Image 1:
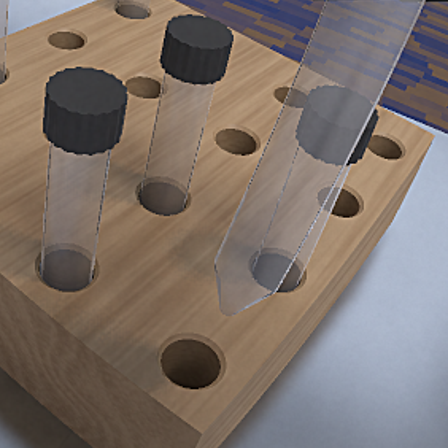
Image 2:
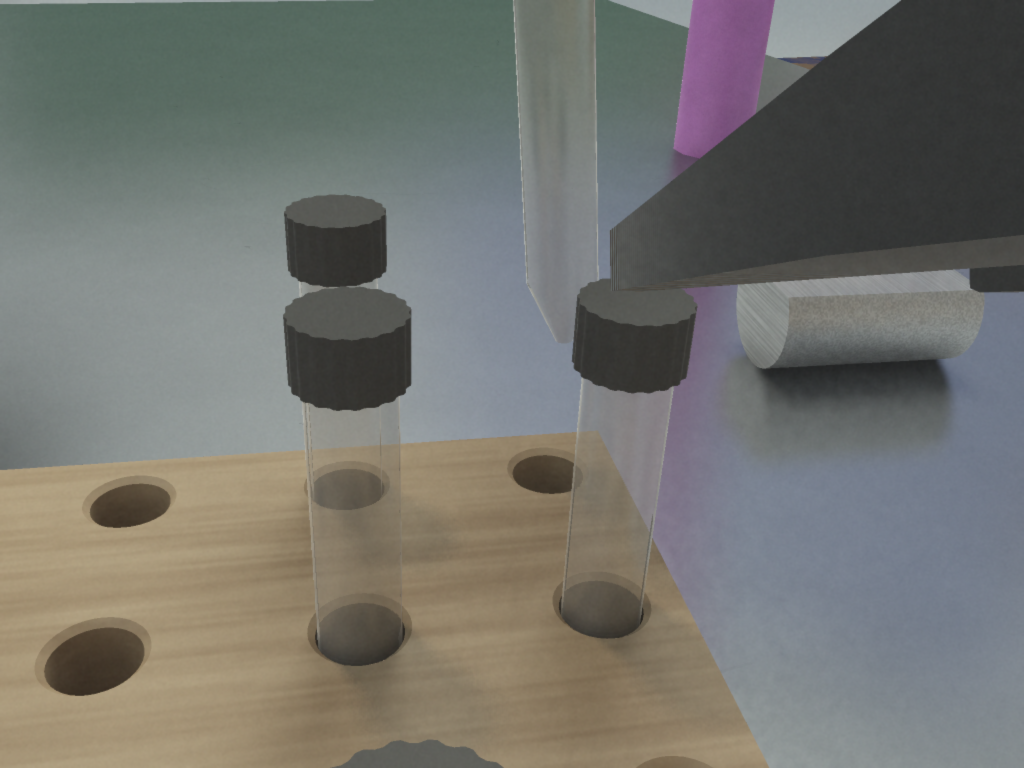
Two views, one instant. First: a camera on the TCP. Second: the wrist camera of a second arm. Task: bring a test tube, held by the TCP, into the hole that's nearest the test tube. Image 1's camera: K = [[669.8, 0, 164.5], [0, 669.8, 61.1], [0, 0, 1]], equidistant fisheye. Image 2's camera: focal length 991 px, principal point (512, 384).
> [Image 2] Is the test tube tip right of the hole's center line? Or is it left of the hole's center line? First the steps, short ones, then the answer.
Tip at (564, 339), hole at (548, 469)
Gap along the axis ≈ 26.6 mm
Pushed straight in, it lands at (554, 457)
Its miss has a component of 5.8 px right
Scale that way ≈ 5.0 px/mm
Offset = 5.8 / 5.0 = 1.2 mm
So: right
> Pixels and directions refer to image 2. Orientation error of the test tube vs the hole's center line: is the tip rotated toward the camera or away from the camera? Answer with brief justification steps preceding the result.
If it were straight, the test tube would be seen about 64° from end-on
It's seen about 65° from end-on
Its back end leans 65 - 64 = 1° away from the camera, so its tip points toward the camera
So: toward
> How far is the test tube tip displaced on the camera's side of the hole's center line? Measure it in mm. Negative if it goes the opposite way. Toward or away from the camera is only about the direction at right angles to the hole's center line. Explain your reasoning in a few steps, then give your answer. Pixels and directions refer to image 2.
Image 2: tip at (564, 339), hole at (548, 469)
Image 1: tip at (227, 309), hole at (191, 361)
Let g be the gap along the axis, d the offset away from image 2's camera, and s the offset to the right in image 2
s ≈ 1.2 mm
In image 2 it looks 24.7 mm out along the axis: 0.83 g + 0.56 d = 24.7
In image 1 it looks 12.0 mm out along the axis: 0.57 g - 0.48 d - 0.67 s = 12.0
Solving: g = 26.5 mm, d = 4.8 mm
So: -4.8
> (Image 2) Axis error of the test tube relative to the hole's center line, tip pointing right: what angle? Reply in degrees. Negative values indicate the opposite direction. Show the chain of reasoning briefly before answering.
Tip at (564, 339)
50 mm back along its center line: (556, 66)
If it were straight, that would be at (585, 68)
The difference has a component of 29.8 px left
At about 6.04 px/mm, that's 29.8 / 6.04 = 4.9 mm
Its back end leans asin(4.9 / 50) = 6° that way, so its tip points right
So: 6
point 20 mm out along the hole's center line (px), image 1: (210, 310)
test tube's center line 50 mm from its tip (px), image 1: (328, 105)
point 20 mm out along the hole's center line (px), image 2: (554, 381)
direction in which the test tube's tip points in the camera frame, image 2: [0.05, 0.89, 0.45]
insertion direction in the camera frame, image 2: [-0.05, 0.87, 0.49]
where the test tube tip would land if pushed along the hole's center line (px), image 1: (200, 377)
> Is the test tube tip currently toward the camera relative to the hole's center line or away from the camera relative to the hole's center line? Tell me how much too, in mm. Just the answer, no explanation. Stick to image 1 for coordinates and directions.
toward, 3.6 mm
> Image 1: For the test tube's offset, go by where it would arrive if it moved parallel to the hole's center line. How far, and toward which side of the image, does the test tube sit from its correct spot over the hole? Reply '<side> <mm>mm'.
right 3.2mm
